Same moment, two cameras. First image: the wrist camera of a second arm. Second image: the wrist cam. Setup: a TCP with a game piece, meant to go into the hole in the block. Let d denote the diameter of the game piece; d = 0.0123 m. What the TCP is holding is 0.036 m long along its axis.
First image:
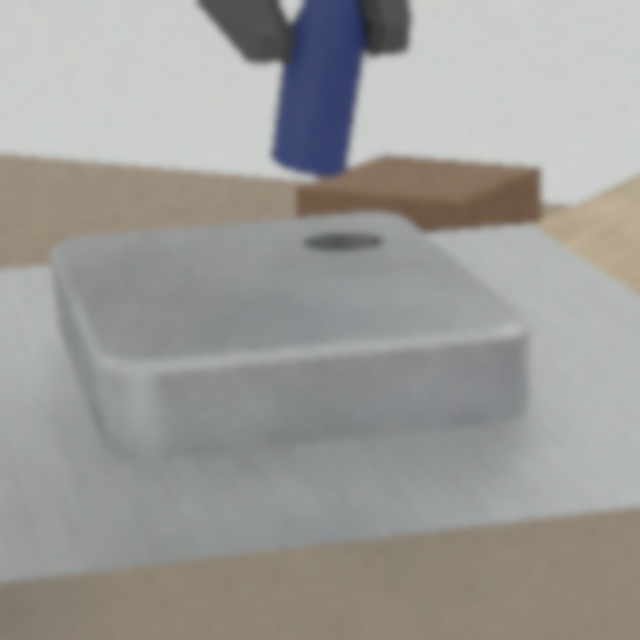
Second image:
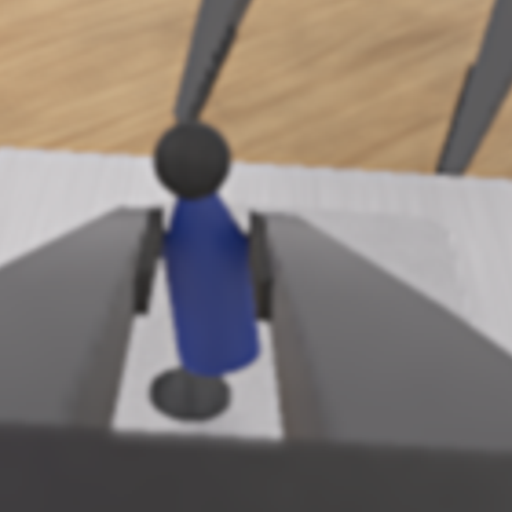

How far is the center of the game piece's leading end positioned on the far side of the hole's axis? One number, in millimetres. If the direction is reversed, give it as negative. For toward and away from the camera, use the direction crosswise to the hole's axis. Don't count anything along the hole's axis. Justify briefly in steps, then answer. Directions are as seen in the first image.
The first image: leading end at (308, 165), hole at (343, 241)
The second image: leading end at (219, 355), hole at (190, 393)
Let g be the gap along the axis, d the offset away from the first image's camera, and s the offset to the right in the first image
s ≈ -5.0 mm
In the first image it looks 11.4 mm out along the axis: 0.98 g + 0.22 d = 11.4
In the second image it looks 5.6 mm out along the axis: 0.76 g - 0.63 d + 0.17 s = 5.6
Solving: g = 11.0 mm, d = 3.0 mm
Final answer: 3.0

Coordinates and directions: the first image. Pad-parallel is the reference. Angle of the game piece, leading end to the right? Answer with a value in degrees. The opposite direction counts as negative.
-9

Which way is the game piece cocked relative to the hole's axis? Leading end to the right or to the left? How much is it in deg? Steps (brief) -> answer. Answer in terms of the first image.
Leading end at (308, 165)
20 mm back along its center line: (327, 26)
If it were straight, that would be at (302, 22)
The difference has a component of 25.6 px to the right
At about 6.65 px/mm, that's 25.6 / 6.65 = 3.8 mm
Its back end leans asin(3.8 / 20) = 11° that way, so its leading end points to the left
Final answer: Left, 11 deg

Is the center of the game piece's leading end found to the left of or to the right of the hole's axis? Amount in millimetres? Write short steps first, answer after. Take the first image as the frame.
Leading end at (308, 165), hole at (343, 241)
Gap along the axis ≈ 11.0 mm
Pushed straight in, it lands at (311, 238)
Its miss has a component of 31.3 px to the left
Scale that way ≈ 6.24 px/mm
Offset = 31.3 / 6.24 = 5.0 mm
Final answer: Left, 5.0 mm

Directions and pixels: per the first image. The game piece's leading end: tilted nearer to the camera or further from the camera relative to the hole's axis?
Further

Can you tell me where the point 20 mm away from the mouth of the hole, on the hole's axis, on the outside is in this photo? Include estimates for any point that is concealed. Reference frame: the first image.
(338, 104)

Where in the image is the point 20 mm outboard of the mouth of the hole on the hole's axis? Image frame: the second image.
(194, 287)

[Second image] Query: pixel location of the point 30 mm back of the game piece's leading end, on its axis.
(192, 165)

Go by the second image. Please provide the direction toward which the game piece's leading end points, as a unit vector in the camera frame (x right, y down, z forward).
[0.15, 0.92, 0.35]

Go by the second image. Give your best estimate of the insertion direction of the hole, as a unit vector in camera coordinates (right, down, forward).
[0.00, 0.87, 0.49]

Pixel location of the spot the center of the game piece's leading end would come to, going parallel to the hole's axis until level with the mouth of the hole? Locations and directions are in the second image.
(216, 413)
